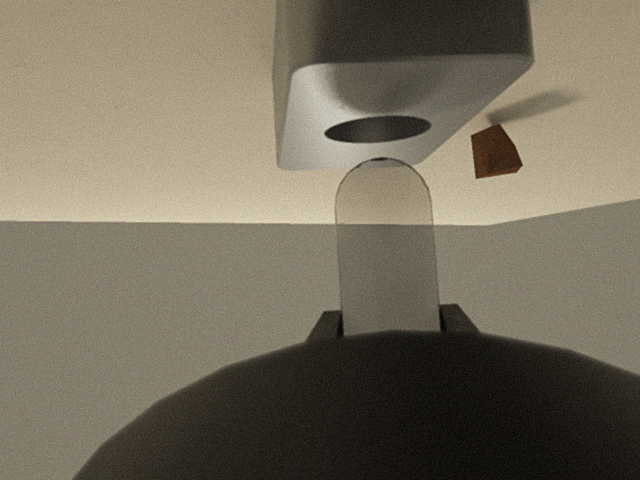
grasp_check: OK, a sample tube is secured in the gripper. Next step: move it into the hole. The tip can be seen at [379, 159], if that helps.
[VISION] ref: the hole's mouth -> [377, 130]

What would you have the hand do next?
It's lined up and straight, so guide it straight in.
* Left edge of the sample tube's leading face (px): [369, 159]
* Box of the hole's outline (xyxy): [324, 115, 431, 143]
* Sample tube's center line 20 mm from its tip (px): [385, 243]
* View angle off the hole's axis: 76°
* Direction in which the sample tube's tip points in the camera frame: [-0.06, -0.99, 0.09]
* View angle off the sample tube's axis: 78°
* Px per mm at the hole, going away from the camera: 1.0
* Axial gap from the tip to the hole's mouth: 7 mm
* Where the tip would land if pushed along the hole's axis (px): [377, 129]
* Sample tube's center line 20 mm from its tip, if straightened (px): [385, 243]
